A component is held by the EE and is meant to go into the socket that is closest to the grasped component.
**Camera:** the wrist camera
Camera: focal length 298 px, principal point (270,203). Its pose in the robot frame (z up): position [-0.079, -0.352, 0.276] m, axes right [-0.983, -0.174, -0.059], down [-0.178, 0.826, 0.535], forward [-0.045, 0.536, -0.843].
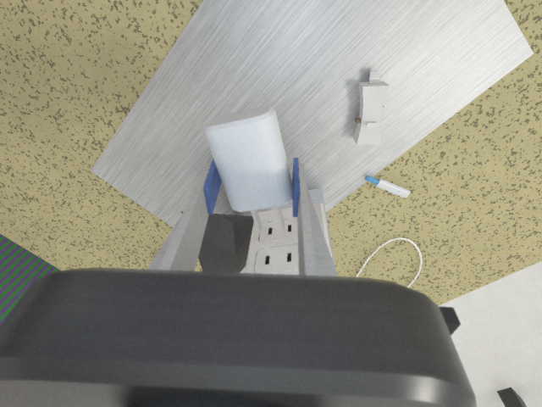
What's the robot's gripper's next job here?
Twist the component 3° counterclockwise, as seen from its tail end. Move the component 0.8 mm left and 1.9 mm towards the camera. Then push it straight in.
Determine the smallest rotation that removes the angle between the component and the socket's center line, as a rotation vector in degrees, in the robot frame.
[-1, 0, -1]
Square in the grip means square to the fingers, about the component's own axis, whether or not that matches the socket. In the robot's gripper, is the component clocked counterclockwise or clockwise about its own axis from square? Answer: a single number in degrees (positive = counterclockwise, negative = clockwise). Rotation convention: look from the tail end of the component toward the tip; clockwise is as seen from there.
-5
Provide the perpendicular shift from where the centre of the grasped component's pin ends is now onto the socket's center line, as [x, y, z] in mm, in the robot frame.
[0.4, 0.2, 2.1]
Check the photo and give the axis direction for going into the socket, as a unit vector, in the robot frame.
[-0.38, 0.92, 0.00]
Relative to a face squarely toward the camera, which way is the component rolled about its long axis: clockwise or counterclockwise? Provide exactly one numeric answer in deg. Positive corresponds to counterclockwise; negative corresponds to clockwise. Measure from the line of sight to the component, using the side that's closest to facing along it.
-17
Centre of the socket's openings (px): (278,258)
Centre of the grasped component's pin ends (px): (271,229)
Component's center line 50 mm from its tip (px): (245,141)
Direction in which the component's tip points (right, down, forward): [0.24, 0.84, 0.50]
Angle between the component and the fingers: 100°
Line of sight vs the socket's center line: 49°
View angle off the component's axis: 56°
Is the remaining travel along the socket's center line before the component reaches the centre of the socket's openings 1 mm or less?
No
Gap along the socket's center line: 19.6 mm
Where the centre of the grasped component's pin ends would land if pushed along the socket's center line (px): (279,256)
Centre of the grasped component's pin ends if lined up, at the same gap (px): (270,231)
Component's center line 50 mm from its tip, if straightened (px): (248,141)
